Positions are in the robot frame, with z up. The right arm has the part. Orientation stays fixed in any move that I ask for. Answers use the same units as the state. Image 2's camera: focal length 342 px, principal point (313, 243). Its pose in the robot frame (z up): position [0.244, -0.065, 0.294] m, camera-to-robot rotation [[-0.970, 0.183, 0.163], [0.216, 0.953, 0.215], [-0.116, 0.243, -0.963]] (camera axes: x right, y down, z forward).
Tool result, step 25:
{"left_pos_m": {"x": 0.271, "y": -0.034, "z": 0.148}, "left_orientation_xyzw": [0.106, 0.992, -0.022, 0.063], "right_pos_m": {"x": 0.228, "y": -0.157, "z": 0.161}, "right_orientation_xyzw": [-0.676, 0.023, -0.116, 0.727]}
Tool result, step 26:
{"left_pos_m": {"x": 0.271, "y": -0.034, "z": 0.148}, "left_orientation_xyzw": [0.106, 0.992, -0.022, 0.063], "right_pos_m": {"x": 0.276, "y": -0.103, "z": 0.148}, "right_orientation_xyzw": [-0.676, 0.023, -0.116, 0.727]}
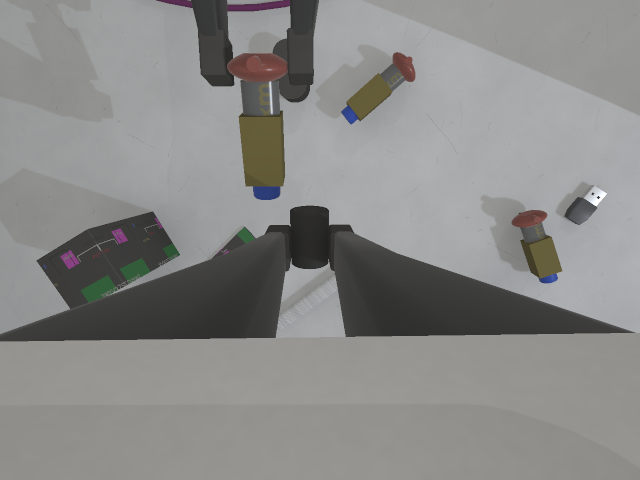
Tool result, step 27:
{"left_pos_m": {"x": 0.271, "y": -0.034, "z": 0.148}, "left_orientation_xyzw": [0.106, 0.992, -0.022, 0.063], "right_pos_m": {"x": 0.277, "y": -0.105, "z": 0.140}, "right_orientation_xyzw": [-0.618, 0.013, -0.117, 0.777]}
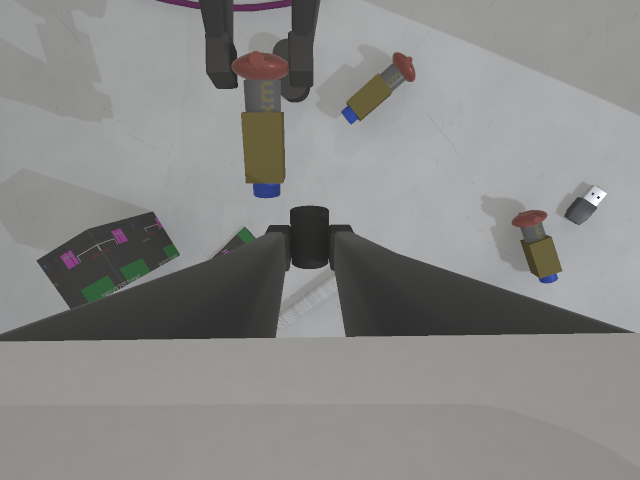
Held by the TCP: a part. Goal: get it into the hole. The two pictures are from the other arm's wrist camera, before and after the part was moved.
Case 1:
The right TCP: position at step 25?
{"x": 0.228, "y": -0.157, "z": 0.161}
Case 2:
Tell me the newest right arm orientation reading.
[-0.618, 0.013, -0.117, 0.777]
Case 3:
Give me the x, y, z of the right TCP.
{"x": 0.277, "y": -0.105, "z": 0.140}
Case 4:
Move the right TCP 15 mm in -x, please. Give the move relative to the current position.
{"x": -0.015, "y": 0.000, "z": 0.000}
